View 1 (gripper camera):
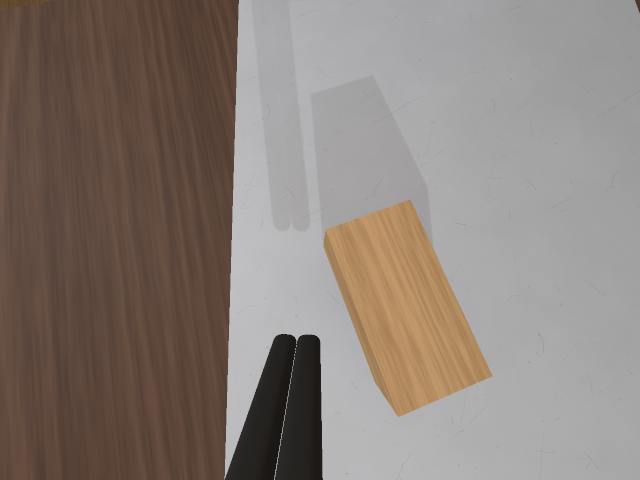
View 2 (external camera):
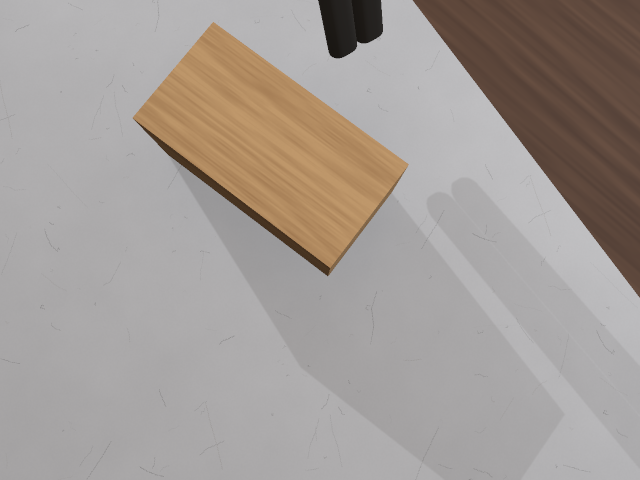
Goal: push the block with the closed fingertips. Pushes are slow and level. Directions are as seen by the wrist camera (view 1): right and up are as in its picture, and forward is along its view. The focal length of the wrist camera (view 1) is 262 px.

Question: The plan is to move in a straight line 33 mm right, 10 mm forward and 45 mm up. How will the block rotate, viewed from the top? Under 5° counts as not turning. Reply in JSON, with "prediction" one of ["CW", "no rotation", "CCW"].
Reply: {"prediction": "CW"}

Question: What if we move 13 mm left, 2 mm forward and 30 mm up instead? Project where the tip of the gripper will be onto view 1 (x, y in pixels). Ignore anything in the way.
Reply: [275, 285]

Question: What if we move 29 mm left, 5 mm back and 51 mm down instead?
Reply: [241, 439]

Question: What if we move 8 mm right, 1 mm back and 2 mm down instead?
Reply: [312, 344]

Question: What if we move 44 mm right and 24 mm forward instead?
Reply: [368, 326]
